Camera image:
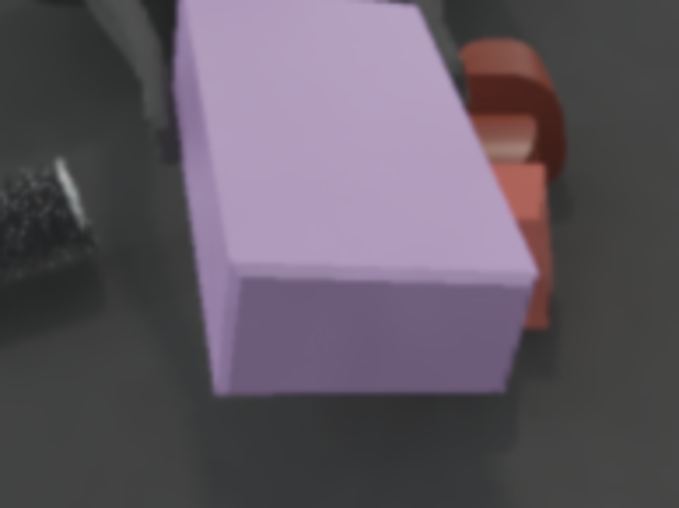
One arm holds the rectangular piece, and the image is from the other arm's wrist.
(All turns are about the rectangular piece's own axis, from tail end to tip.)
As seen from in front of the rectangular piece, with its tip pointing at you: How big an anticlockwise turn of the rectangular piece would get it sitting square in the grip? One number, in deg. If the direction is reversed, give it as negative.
17.9
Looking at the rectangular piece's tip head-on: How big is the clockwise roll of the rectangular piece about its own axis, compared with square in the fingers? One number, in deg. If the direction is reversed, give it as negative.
17.9
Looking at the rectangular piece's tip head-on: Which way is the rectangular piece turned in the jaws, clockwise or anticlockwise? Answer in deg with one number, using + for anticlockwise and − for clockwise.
-17.9
